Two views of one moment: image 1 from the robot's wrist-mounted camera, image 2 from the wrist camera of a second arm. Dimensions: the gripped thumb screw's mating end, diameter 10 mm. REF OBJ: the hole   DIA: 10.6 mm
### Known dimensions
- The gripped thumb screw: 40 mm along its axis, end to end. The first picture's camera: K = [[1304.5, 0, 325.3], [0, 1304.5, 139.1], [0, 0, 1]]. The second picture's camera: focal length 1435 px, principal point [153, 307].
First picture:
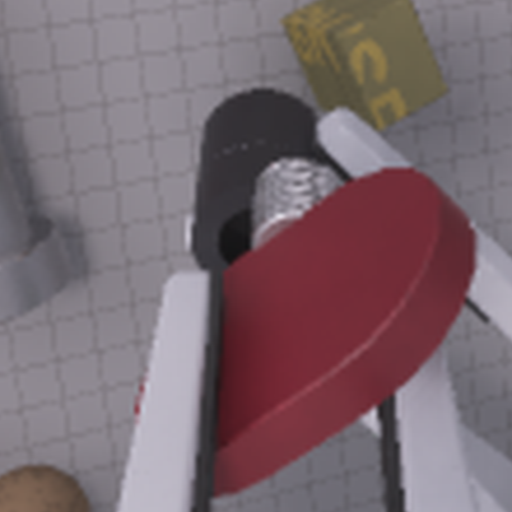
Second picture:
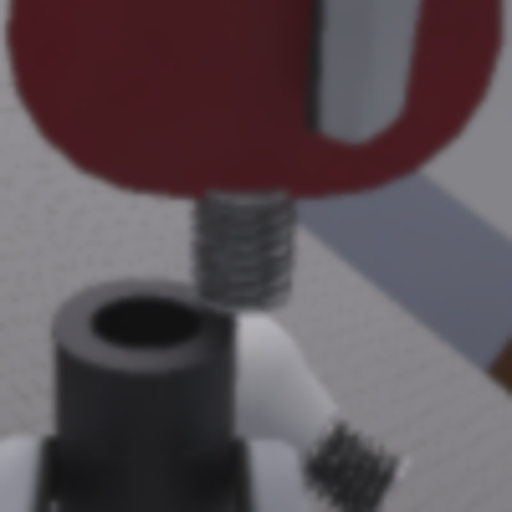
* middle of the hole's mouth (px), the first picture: [260, 242]
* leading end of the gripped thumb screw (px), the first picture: [296, 190]
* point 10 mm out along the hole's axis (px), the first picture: [258, 292]
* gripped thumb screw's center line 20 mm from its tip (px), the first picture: [297, 293]
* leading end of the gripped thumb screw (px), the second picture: [240, 292]
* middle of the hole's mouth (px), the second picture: [145, 322]
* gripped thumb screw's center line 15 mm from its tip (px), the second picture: [247, 143]
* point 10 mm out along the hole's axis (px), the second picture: [146, 224]
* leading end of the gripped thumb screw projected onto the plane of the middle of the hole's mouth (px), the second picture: [239, 304]
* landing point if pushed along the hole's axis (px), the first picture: [296, 185]

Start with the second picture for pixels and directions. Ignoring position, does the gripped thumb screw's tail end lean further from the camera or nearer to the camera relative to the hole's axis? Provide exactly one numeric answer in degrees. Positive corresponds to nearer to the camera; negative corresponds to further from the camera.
0

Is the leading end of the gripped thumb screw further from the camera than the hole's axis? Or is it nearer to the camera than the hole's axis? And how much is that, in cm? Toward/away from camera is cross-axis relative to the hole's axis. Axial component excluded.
0.4 cm further

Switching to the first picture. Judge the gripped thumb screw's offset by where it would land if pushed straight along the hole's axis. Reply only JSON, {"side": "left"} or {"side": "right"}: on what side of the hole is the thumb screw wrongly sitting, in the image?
{"side": "right"}
